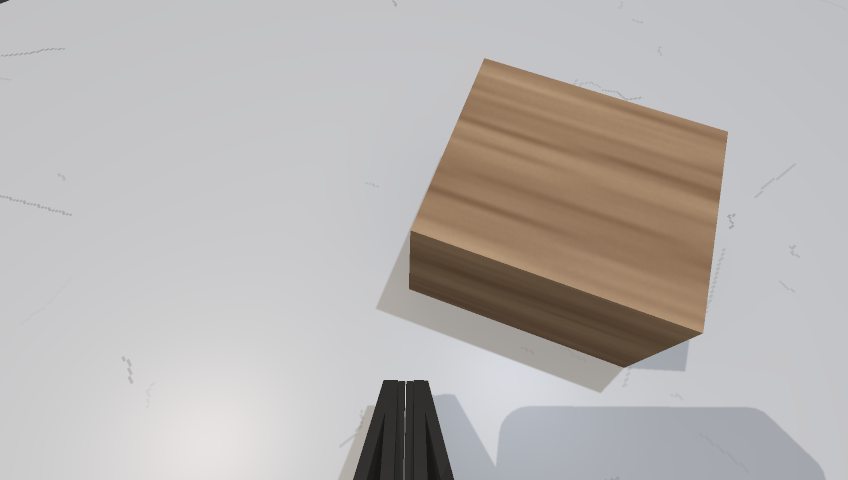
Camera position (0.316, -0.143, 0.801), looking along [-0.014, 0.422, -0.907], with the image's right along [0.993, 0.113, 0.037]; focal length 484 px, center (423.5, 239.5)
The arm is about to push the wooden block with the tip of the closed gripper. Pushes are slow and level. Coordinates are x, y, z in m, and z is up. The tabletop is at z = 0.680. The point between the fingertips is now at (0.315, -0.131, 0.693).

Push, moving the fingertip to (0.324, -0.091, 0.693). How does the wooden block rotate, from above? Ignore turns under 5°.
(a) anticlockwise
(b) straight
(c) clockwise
c
